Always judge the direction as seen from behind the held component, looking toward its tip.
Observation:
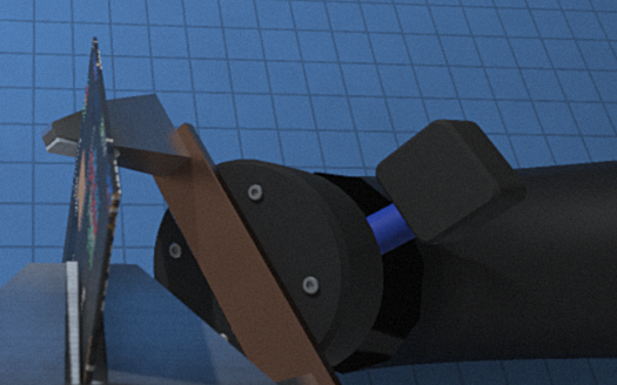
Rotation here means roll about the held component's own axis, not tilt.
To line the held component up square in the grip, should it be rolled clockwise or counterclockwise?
Counterclockwise

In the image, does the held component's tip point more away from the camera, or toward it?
Away
